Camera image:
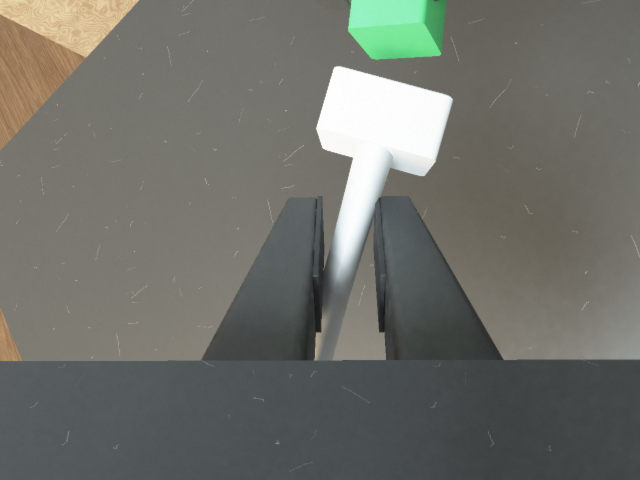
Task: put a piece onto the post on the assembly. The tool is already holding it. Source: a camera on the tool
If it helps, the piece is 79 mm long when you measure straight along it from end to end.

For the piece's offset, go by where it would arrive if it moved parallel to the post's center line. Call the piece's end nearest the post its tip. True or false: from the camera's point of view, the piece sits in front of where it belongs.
False
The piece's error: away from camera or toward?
Away from the camera.
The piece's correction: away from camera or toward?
Toward the camera.
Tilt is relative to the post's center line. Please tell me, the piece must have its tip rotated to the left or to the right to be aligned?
To the left.
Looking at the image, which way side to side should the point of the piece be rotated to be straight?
Left
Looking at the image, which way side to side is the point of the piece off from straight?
Right
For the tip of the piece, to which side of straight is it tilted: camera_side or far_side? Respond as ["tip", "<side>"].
["tip", "camera_side"]
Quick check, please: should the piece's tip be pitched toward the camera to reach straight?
No
